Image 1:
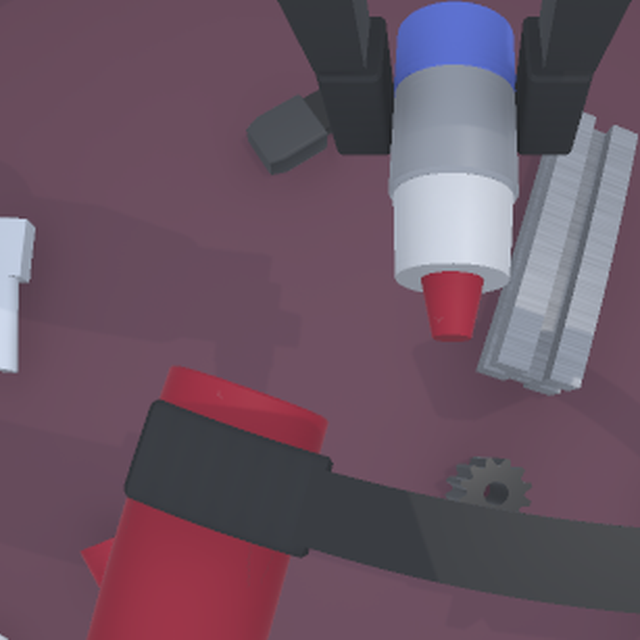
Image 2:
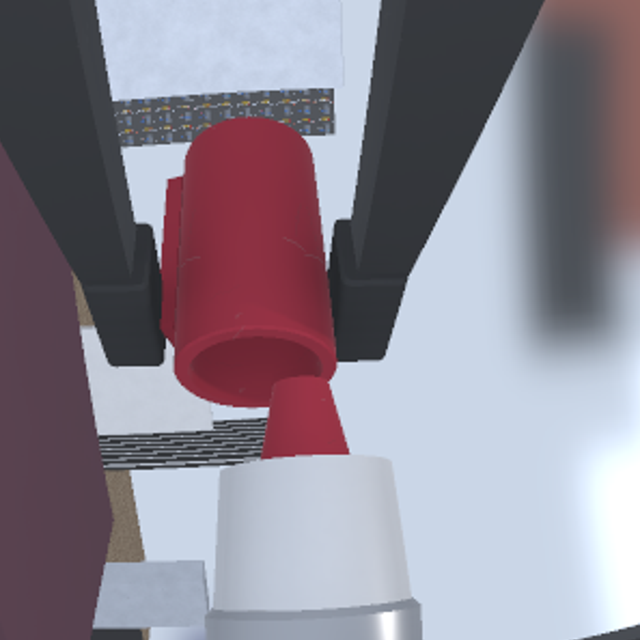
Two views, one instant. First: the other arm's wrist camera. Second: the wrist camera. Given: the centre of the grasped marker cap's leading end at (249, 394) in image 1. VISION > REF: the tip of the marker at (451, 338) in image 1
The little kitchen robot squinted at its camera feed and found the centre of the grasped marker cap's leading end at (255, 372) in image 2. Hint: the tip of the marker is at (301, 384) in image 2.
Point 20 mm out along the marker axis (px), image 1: (449, 506)
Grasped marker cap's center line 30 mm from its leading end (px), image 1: (180, 627)
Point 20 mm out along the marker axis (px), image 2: (287, 180)
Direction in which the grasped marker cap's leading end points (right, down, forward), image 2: [0.02, 0.81, -0.59]
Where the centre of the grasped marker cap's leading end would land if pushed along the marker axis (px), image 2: (258, 440)
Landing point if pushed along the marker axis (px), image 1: (255, 327)

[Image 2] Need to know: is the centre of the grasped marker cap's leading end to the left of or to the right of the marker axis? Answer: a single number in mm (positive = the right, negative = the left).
-4.4

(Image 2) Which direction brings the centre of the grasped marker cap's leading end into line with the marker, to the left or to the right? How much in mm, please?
Right, 4.4 mm

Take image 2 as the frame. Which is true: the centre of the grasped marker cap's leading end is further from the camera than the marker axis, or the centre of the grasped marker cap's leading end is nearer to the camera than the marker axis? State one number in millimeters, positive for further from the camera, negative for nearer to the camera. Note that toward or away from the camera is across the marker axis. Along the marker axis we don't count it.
23.0

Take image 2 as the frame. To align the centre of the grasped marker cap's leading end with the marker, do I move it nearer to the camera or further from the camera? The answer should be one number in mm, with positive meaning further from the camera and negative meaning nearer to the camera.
-23.0

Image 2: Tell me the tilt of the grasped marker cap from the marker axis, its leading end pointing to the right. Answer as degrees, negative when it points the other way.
0

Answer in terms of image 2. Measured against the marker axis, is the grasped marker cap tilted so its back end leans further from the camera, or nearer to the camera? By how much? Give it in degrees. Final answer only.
Further, 12°

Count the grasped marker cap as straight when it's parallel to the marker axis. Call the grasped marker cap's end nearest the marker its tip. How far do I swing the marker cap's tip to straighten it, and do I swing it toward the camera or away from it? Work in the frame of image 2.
12°, away from the camera

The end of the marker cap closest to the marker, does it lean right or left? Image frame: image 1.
It leans right.

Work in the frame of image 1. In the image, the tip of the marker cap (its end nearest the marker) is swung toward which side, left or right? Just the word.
right

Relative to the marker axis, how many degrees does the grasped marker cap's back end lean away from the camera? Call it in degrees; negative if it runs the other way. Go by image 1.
-1
